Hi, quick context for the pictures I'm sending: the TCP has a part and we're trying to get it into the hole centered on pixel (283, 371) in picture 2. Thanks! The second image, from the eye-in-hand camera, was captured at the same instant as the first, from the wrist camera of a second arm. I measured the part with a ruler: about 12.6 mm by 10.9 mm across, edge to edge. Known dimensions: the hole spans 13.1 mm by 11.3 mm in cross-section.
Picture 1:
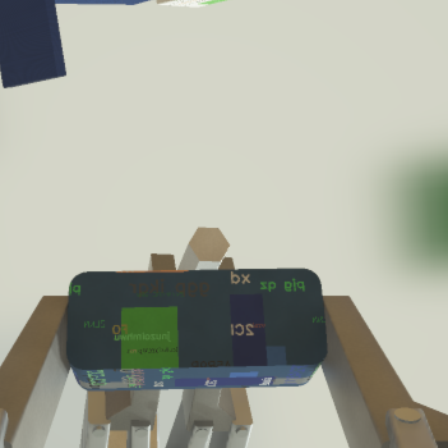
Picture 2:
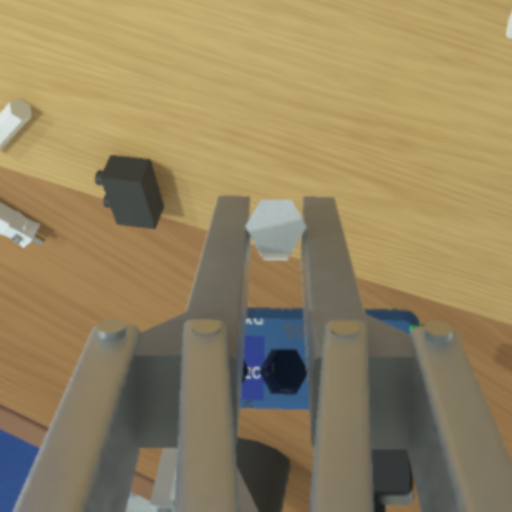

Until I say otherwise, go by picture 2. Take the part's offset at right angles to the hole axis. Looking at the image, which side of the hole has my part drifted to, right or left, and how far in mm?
Left, 2.1 mm
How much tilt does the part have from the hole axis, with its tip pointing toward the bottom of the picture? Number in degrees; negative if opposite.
-0.5
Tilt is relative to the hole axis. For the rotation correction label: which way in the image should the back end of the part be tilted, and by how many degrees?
Left, 8.6°
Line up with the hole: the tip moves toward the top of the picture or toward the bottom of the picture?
down
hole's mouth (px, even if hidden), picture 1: [206, 355]
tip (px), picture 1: [209, 244]
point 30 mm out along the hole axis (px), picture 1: [201, 383]
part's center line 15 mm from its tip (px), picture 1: [199, 264]
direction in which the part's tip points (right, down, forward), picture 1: [0.18, -0.42, -0.89]
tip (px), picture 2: [275, 239]
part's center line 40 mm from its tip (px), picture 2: [275, 229]
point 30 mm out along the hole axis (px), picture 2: [265, 384]
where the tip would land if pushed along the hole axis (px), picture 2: [276, 239]
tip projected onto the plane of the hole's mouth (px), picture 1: [209, 242]
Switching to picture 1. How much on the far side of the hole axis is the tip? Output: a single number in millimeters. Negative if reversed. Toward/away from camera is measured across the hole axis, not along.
33.9
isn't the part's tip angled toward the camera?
no
